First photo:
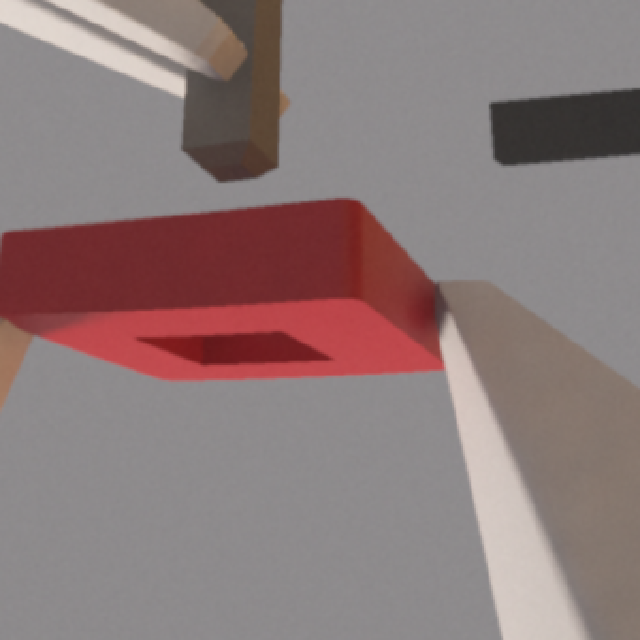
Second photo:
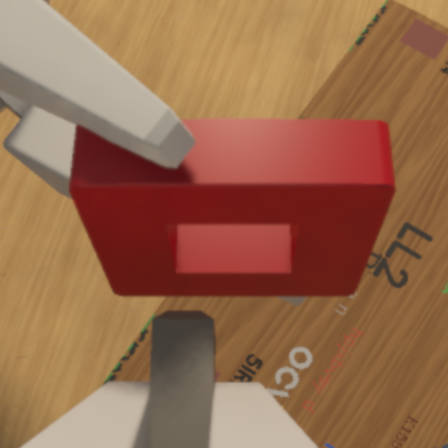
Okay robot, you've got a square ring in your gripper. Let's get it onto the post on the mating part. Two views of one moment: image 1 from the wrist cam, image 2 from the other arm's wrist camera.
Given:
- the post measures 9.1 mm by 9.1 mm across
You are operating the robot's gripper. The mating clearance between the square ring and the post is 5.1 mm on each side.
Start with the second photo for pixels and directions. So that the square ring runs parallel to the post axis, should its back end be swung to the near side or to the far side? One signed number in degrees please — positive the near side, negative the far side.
0
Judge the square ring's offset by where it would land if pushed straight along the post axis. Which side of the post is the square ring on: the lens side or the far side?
the lens side
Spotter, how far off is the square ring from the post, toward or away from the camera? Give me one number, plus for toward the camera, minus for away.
+1.6 mm
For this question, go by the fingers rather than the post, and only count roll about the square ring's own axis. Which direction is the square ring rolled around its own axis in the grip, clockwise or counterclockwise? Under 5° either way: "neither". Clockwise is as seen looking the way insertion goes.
counterclockwise
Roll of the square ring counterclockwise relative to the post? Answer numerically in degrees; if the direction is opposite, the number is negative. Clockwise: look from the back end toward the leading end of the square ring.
0
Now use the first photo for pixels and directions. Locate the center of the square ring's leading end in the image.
(241, 270)
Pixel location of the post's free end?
(229, 173)
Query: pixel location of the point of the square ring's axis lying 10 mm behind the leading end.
(238, 348)
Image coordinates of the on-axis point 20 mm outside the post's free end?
(223, 334)
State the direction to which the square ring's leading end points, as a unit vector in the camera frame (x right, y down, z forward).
[0.01, -0.91, 0.42]
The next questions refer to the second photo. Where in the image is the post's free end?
(185, 315)
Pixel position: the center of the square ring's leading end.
(233, 250)
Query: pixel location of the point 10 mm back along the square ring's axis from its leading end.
(233, 193)
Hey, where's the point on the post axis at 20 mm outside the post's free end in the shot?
(188, 198)
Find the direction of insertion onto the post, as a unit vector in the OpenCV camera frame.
[0.00, 0.92, -0.40]
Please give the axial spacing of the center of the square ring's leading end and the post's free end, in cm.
1.02 cm
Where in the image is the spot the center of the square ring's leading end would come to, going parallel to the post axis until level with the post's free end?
(232, 313)
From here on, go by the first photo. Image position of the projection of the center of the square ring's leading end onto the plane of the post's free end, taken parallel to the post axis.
(243, 194)
